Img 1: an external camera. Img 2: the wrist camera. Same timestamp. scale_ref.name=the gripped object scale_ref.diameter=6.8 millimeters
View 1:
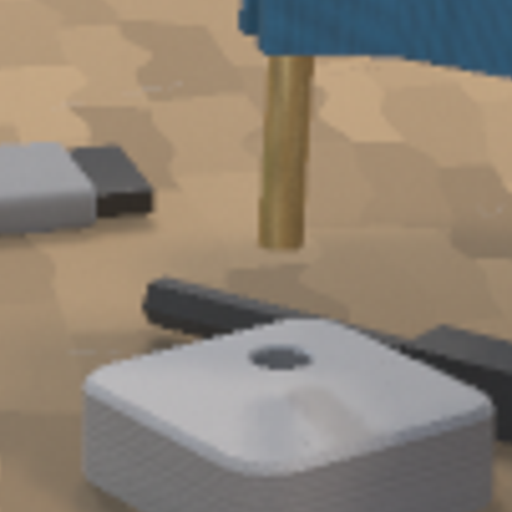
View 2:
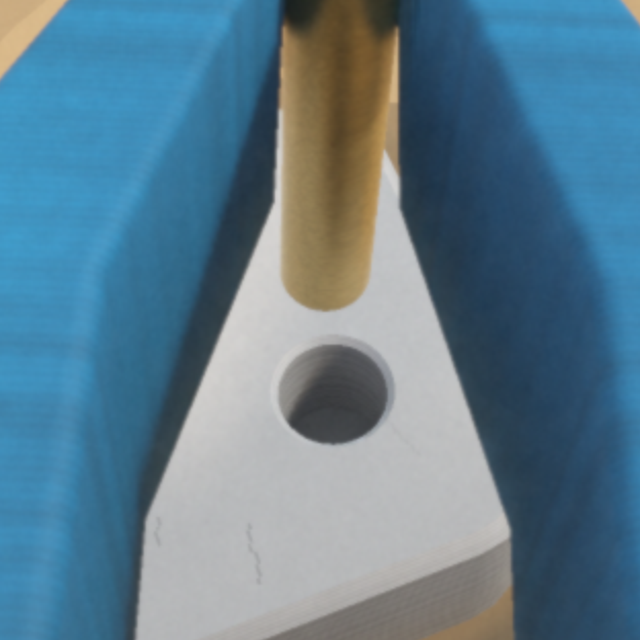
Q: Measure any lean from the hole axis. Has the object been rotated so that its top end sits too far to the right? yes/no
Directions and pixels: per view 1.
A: yes

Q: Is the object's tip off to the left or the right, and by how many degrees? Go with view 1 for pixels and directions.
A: The left, 3°

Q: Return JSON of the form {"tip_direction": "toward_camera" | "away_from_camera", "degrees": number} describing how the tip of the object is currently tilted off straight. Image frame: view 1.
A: {"tip_direction": "toward_camera", "degrees": 3}

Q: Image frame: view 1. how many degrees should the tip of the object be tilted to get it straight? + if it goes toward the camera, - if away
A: -3°

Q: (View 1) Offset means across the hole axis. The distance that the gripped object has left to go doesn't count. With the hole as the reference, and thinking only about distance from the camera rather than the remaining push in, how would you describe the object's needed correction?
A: Further from the camera

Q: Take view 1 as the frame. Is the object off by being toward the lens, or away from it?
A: Toward the lens, 1 mm.

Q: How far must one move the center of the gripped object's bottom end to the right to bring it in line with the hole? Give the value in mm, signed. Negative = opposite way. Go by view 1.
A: 0

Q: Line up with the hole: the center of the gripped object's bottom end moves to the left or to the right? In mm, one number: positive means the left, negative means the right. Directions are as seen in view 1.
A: 0
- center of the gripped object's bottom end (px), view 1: (279, 245)
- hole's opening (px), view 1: (281, 357)
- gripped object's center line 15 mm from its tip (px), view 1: (285, 145)
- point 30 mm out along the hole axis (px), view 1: (281, 162)
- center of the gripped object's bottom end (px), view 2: (325, 270)
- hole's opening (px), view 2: (332, 389)
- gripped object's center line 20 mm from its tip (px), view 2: (334, 122)
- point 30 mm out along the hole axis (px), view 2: (333, 178)
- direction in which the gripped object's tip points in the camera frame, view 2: [-0.05, 0.61, 0.79]
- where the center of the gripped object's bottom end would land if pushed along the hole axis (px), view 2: (325, 384)
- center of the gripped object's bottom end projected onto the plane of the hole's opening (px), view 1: (279, 358)
